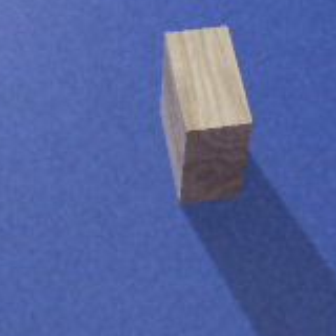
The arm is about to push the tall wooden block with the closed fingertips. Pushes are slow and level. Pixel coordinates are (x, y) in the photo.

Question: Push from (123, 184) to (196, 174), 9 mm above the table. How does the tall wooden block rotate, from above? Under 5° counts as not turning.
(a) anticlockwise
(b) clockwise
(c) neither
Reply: a
